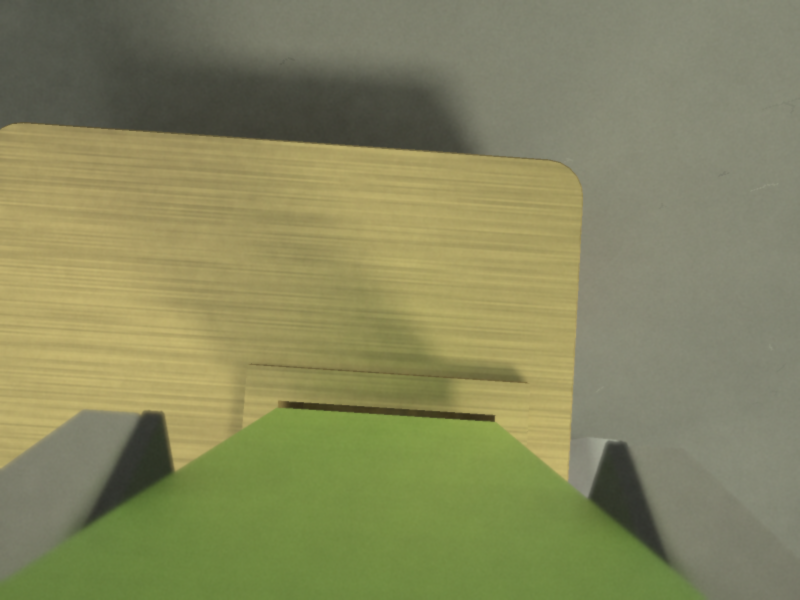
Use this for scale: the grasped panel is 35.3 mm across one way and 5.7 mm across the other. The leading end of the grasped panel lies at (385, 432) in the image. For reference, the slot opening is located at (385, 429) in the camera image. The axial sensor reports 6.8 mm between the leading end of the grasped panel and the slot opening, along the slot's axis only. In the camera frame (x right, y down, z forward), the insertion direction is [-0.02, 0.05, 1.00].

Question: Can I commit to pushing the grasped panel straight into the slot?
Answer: Yes. It's lined up and straight, so slide it straight in.
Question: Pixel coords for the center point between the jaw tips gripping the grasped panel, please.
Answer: (382, 477)
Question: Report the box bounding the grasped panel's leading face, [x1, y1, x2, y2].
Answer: [274, 407, 496, 457]
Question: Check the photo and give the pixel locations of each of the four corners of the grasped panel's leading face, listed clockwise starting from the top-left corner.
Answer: (276, 407), (496, 421), (493, 457), (274, 442)
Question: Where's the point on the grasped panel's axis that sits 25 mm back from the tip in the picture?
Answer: (383, 462)
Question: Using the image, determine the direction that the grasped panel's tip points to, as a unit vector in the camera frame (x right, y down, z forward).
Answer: [-0.02, 0.05, 1.00]
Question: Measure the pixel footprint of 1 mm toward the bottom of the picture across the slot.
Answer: 5.9
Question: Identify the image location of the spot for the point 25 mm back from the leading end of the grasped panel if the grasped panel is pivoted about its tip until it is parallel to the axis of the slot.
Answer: (383, 461)
